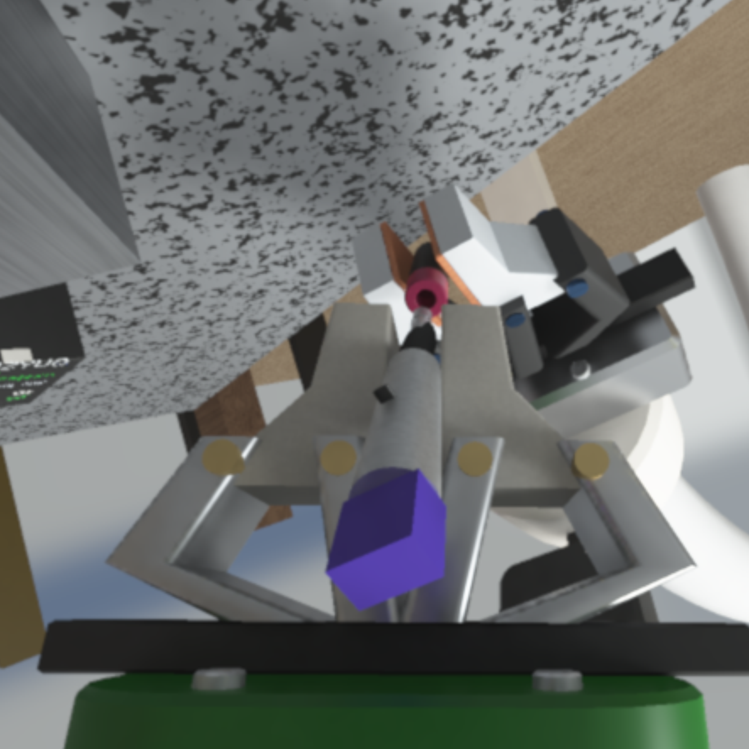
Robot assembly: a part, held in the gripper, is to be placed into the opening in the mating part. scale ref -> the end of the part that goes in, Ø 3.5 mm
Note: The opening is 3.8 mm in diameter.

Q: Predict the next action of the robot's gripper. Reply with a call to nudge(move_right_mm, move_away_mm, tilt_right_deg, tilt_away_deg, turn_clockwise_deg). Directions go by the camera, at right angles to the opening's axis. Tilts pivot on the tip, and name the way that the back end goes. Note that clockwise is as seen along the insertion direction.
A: nudge(0.1, 0.0, 0, 0, 0)
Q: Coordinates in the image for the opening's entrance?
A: (425, 299)
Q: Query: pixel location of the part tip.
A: (422, 316)
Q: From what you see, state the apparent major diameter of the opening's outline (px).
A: 21
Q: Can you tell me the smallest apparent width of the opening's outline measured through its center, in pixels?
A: 19
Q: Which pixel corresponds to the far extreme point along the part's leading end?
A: (420, 325)
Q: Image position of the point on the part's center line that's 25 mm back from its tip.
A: (411, 387)
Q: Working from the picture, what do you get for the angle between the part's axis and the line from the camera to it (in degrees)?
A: 23
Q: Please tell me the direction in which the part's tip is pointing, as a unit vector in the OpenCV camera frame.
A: [-0.02, -0.46, 0.89]
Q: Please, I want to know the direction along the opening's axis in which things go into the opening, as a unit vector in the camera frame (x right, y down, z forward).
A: [-0.01, -0.46, 0.89]
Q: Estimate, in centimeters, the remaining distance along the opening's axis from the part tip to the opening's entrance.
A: 0.79 cm
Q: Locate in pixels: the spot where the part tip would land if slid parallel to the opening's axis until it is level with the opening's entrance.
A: (425, 299)
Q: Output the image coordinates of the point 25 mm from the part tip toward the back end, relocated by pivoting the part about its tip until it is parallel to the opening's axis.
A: (410, 388)
